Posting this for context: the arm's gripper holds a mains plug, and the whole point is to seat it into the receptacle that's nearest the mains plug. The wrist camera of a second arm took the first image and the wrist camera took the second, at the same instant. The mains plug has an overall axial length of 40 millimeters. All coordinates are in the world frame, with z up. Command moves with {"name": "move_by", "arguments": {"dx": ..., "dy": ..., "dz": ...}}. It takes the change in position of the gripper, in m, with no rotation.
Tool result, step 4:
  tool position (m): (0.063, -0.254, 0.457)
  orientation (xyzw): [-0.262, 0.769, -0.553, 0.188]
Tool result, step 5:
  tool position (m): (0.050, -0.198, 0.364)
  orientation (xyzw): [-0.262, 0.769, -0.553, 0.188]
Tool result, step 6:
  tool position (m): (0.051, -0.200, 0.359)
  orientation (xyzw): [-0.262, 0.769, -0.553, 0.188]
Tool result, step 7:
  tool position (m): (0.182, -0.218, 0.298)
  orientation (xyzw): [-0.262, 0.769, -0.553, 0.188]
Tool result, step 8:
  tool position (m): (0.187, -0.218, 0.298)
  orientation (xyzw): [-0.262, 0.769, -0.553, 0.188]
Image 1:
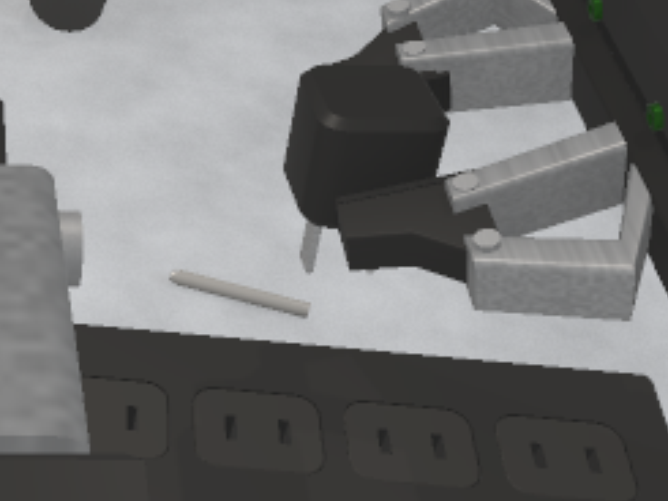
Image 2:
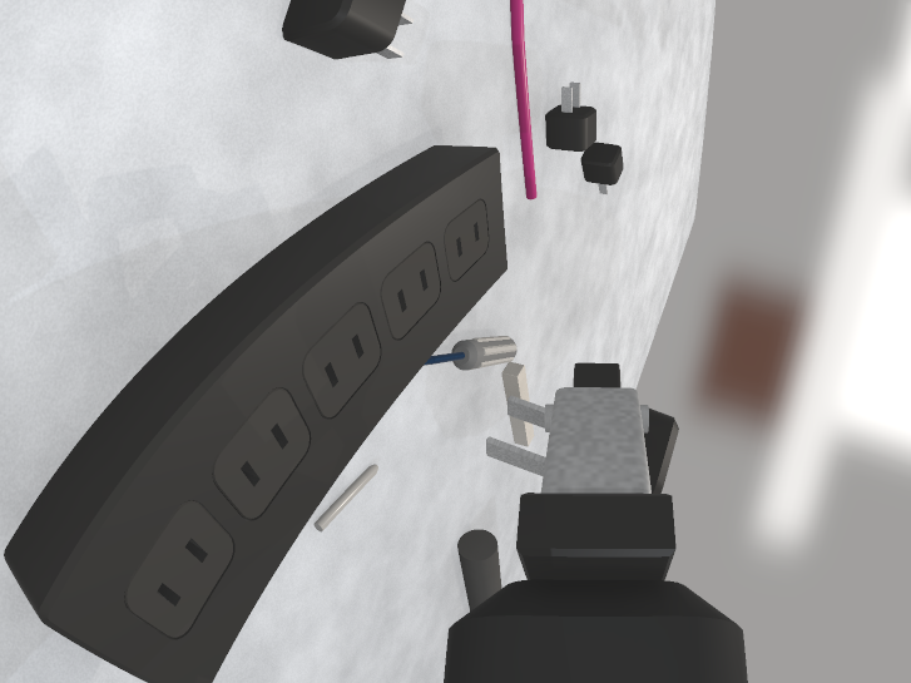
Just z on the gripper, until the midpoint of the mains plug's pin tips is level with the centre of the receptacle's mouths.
{"name": "move_by", "arguments": {"dx": 0.000, "dy": 0.000, "dz": -0.052}}
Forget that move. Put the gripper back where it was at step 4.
{"name": "move_by", "arguments": {"dx": -0.124, "dy": -0.036, "dz": 0.159}}
